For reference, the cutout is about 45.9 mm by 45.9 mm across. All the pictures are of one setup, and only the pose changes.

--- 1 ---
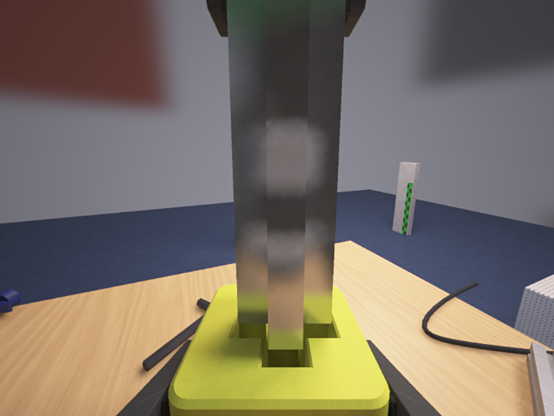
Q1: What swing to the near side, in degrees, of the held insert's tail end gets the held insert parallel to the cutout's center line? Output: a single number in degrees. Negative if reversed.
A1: 0.0
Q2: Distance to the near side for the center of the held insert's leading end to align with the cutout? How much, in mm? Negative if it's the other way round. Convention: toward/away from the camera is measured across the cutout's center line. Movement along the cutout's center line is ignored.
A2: 0
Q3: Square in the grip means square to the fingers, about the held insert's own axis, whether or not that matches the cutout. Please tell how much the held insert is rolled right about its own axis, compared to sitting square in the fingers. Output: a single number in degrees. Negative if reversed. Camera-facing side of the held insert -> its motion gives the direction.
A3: 0.0
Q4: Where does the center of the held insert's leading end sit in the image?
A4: (284, 315)

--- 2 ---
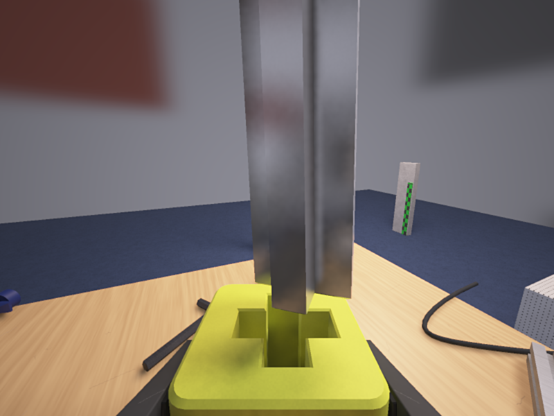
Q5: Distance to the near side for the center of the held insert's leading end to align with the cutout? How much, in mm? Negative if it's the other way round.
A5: -2
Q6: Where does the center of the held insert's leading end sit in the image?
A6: (303, 284)

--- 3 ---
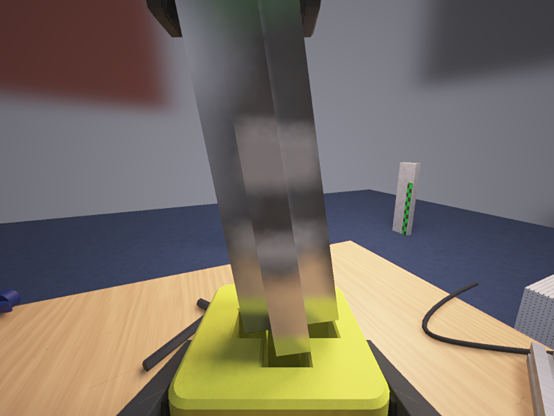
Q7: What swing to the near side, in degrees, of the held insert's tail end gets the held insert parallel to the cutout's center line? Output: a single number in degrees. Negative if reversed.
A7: -0.7
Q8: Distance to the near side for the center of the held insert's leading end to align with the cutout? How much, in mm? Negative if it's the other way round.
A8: -2
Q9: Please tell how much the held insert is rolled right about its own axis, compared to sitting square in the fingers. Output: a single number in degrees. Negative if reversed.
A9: 0.0
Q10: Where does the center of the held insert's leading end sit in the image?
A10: (291, 318)

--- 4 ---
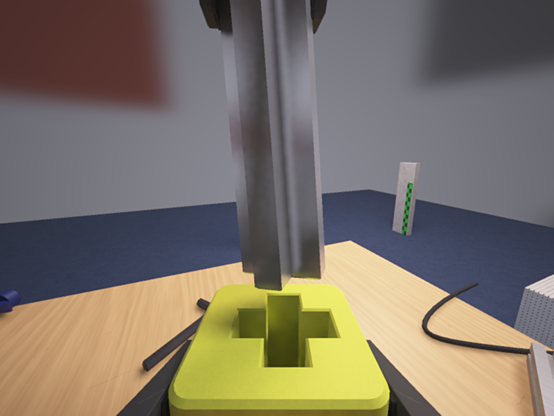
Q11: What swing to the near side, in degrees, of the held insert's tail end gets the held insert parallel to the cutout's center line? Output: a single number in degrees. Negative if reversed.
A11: 4.2
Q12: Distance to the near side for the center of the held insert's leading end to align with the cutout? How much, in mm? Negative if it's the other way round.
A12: 14
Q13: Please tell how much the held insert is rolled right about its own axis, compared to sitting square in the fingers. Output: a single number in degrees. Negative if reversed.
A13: -26.0
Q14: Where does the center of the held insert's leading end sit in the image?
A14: (283, 272)

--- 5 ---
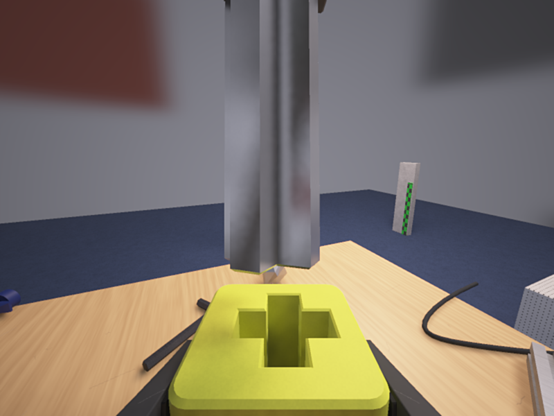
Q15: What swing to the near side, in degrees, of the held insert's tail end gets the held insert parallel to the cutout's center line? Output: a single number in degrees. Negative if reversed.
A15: 11.3
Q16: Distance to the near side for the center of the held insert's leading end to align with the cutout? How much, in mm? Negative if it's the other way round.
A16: -1
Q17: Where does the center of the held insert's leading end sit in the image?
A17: (270, 261)

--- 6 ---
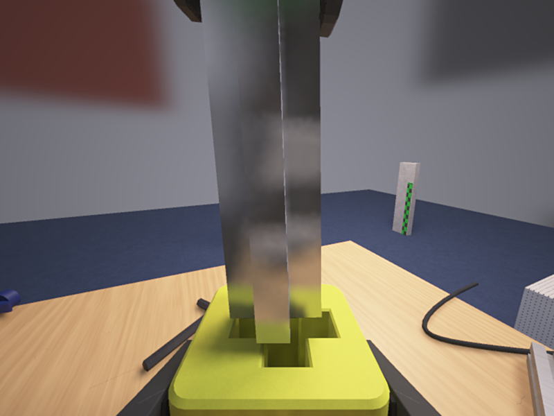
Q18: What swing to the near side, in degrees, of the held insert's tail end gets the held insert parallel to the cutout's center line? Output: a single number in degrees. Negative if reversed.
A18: -1.3
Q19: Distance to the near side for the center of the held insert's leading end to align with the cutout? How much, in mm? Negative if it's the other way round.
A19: 2
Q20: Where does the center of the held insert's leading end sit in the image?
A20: (276, 310)

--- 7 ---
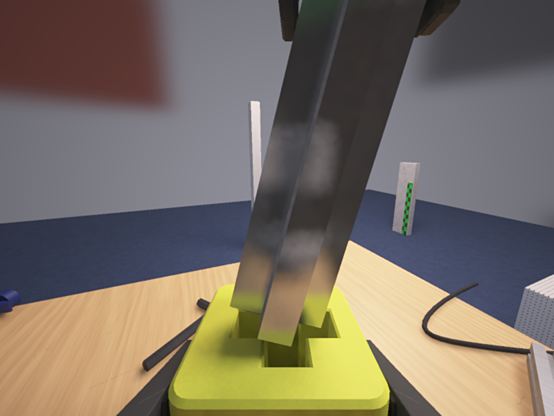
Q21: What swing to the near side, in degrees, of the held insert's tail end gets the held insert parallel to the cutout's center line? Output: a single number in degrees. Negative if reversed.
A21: -0.2
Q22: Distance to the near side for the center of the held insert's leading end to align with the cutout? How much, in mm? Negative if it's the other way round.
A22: 0
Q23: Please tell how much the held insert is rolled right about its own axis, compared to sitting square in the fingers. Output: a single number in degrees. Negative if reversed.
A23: 3.9
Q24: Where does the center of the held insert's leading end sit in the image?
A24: (275, 310)

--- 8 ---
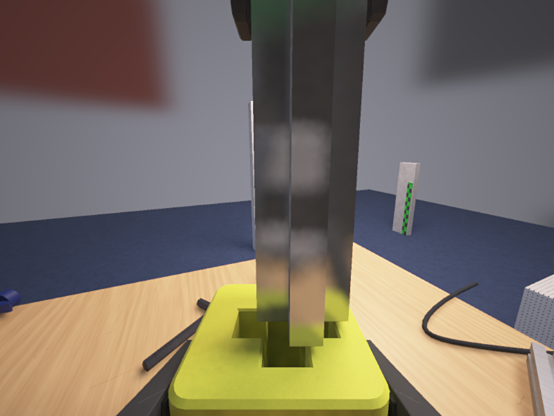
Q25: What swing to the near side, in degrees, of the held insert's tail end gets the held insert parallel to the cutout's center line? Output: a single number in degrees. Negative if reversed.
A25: 0.0
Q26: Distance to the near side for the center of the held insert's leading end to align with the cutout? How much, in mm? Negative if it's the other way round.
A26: 2
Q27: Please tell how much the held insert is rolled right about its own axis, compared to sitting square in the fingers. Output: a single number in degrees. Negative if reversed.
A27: 0.0
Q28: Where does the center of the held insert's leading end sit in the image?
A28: (301, 314)
